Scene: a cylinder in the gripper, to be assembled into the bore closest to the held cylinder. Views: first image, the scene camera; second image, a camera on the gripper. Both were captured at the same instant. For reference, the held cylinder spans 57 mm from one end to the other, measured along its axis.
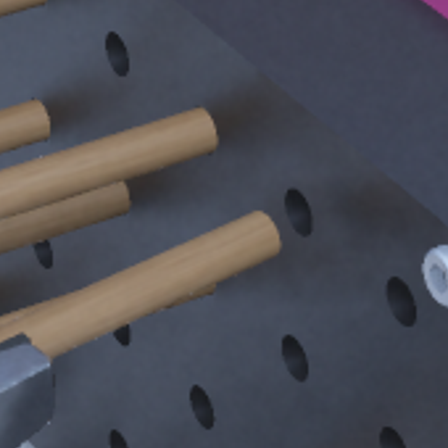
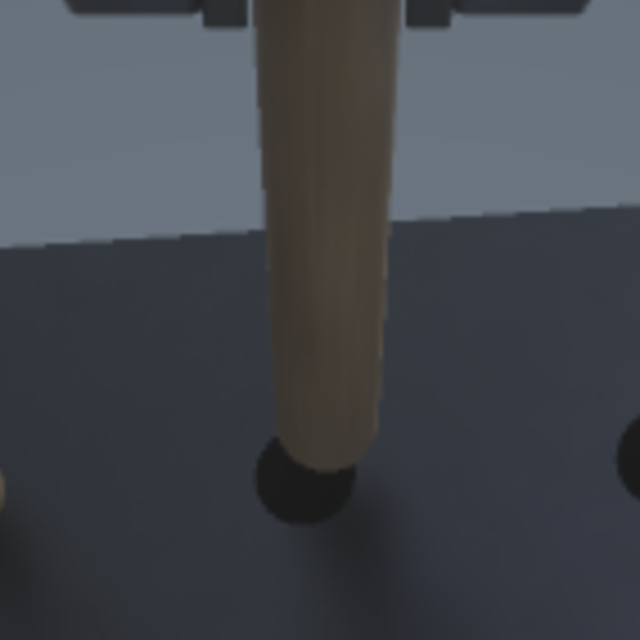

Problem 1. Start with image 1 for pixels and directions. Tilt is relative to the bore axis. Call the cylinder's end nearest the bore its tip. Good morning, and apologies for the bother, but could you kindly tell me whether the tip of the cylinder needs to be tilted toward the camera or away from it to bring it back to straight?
Toward
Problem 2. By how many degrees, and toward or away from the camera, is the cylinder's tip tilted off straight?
4 degrees, away from the camera.
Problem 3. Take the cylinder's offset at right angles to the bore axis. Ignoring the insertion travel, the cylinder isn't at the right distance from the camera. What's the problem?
It's too close to the camera.
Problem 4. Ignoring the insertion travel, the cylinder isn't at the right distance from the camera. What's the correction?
Move it farther from the camera.
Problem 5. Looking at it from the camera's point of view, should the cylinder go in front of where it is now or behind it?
behind
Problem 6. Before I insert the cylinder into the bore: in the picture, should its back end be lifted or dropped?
Lifted
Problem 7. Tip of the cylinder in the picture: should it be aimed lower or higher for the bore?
lower
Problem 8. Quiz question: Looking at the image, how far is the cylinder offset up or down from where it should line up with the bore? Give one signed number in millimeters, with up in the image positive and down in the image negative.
-1 mm
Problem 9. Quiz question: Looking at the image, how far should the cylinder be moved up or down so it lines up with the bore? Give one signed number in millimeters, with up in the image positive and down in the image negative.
+1 mm
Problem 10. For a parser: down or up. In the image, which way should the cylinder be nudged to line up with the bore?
up
